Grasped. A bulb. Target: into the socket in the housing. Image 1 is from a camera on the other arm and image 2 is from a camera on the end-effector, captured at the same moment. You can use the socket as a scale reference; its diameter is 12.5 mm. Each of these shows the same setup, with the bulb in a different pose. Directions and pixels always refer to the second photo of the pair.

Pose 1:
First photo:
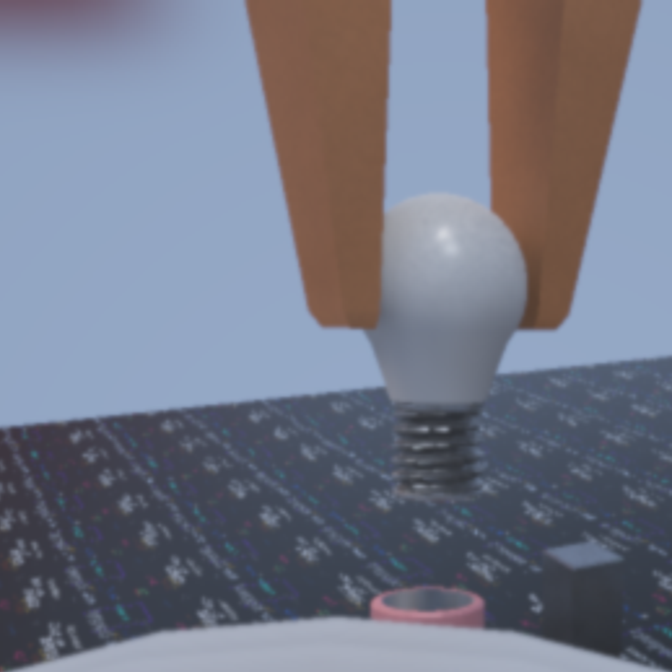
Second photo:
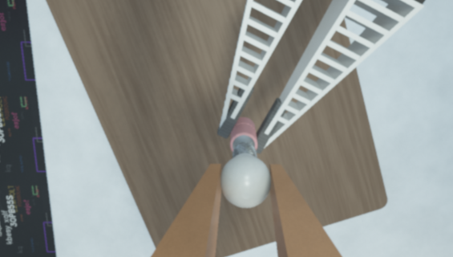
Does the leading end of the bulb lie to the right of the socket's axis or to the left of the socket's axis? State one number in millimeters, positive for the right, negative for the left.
0.3

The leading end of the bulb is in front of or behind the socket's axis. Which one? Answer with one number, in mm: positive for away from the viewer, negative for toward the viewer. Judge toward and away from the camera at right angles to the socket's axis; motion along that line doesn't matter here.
-3.6

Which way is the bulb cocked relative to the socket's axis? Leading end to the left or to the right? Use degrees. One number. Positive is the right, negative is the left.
0

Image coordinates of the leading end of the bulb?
[244, 152]

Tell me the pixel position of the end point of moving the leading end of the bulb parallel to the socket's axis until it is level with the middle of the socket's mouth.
[243, 139]

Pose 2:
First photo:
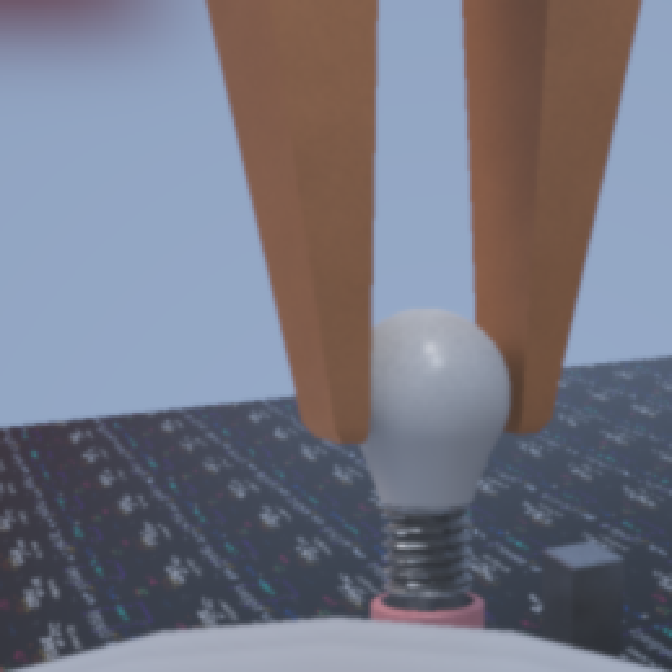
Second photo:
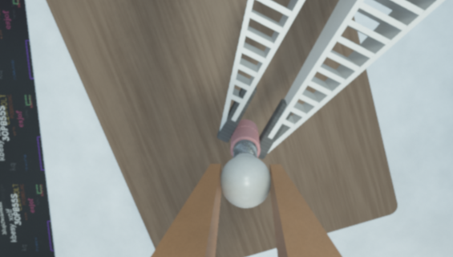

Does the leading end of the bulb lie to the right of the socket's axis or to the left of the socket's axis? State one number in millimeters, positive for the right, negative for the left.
0.0

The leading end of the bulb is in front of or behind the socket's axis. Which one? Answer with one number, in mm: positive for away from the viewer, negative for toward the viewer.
0.0

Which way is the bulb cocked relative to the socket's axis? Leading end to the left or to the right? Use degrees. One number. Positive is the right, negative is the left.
0

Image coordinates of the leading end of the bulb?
[245, 152]

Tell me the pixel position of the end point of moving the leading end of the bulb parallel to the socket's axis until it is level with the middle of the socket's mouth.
[245, 150]

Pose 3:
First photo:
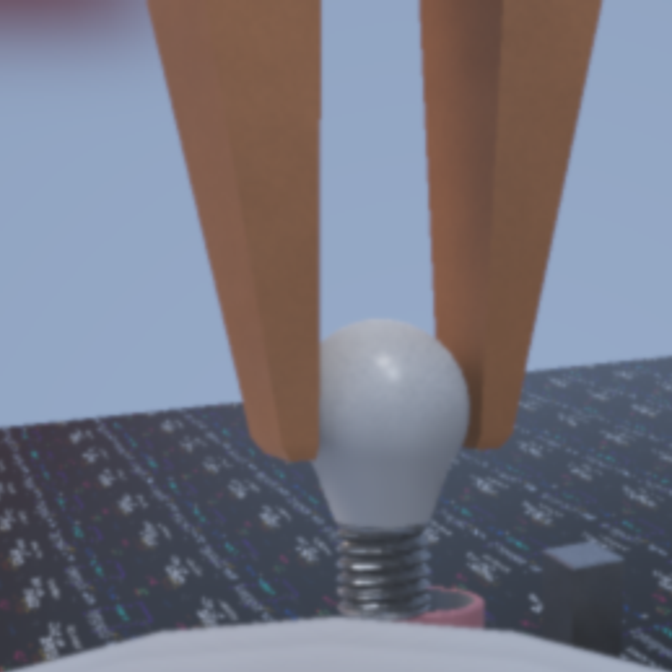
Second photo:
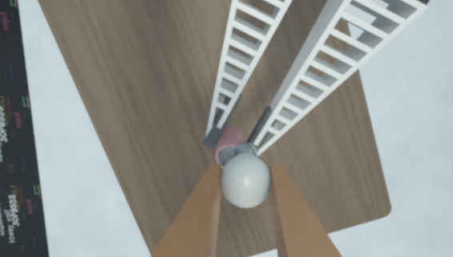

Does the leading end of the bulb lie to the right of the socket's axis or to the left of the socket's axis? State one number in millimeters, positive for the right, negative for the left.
7.6

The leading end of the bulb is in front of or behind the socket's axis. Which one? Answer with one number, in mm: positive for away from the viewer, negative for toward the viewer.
-3.6

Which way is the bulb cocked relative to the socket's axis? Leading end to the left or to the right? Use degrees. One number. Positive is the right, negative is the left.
0

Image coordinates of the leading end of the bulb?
[245, 152]

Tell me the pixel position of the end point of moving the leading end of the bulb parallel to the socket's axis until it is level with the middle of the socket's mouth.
[245, 152]

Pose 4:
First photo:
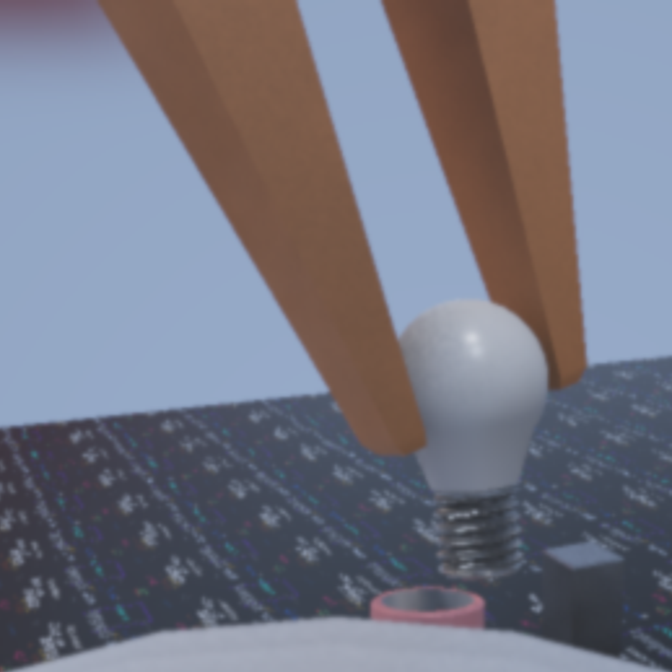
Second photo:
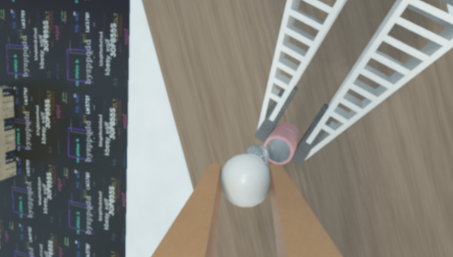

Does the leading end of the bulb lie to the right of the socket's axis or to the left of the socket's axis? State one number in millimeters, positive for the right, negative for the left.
-9.5

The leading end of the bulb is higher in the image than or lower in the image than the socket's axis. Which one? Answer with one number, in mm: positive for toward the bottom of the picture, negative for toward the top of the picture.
2.9

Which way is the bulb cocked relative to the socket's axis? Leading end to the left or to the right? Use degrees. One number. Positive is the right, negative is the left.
-4

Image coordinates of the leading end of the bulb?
[257, 155]

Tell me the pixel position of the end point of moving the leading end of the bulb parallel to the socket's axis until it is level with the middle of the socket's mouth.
[258, 153]

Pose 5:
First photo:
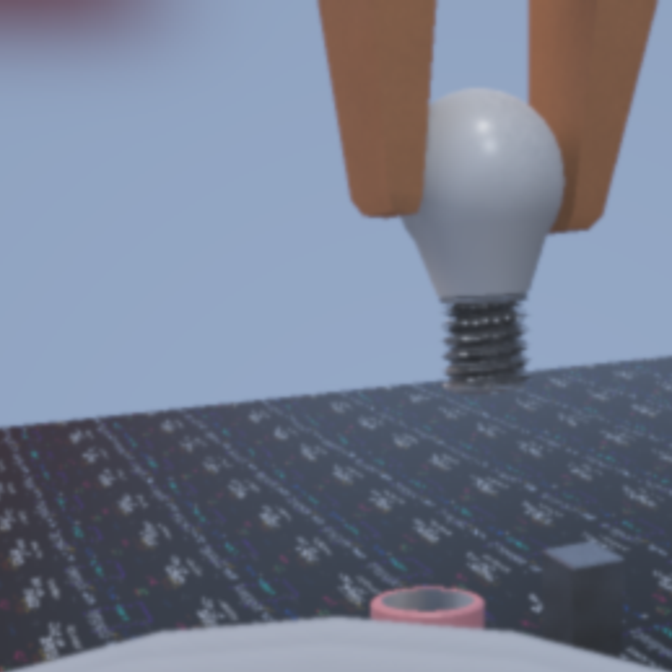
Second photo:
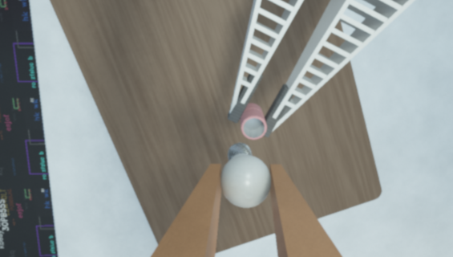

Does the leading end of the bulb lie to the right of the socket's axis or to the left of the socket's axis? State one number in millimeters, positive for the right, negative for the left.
-9.7

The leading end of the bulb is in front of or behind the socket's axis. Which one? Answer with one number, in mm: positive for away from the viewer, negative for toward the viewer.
0.2

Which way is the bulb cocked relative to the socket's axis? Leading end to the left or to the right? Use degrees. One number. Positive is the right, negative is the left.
-4

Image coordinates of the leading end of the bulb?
[239, 152]

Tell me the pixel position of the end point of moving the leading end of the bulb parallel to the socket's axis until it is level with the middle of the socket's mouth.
[237, 130]

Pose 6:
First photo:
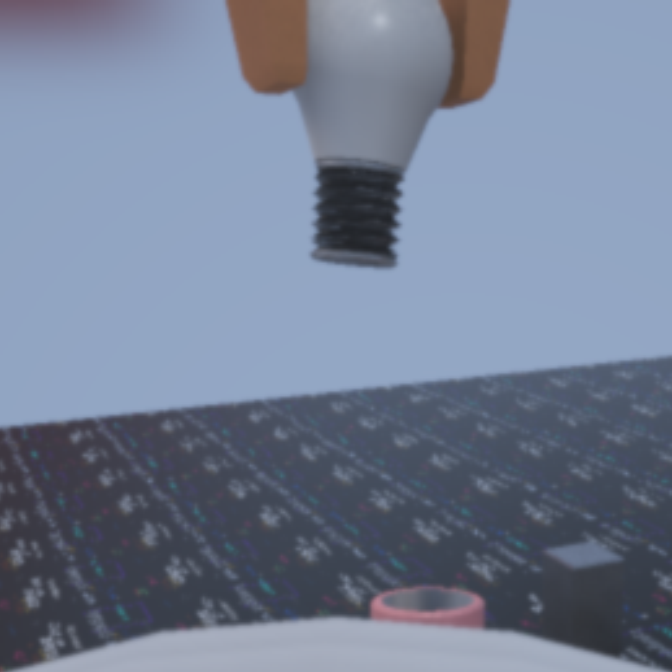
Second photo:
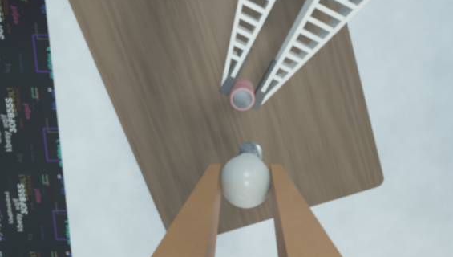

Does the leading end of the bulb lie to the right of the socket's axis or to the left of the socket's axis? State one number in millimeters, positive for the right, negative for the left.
4.1

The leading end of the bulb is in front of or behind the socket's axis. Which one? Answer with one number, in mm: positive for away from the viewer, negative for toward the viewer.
13.0

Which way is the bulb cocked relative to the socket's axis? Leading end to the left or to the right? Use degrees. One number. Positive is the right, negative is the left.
6

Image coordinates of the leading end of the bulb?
[250, 151]

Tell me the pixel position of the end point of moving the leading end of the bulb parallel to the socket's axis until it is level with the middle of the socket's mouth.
[249, 118]
